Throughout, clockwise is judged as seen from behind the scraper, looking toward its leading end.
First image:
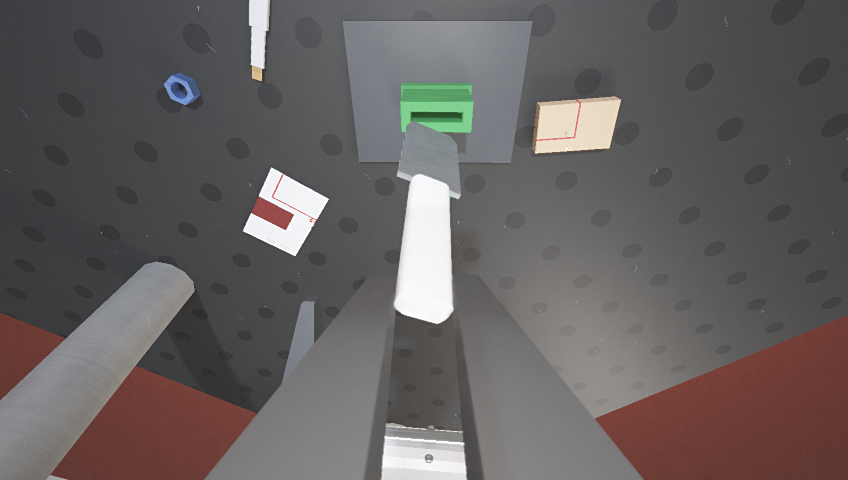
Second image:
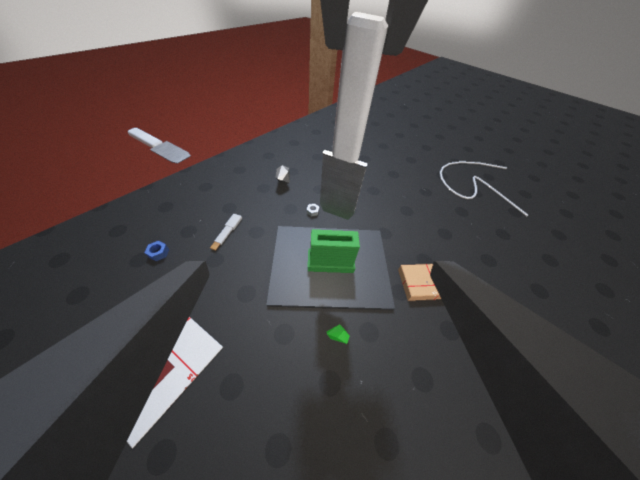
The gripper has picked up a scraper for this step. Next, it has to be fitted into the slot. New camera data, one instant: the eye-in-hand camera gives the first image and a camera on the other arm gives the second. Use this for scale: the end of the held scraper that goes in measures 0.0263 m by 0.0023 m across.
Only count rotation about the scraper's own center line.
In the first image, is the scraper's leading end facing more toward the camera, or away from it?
Away
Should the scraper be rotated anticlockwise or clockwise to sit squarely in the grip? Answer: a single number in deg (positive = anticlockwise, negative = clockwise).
22
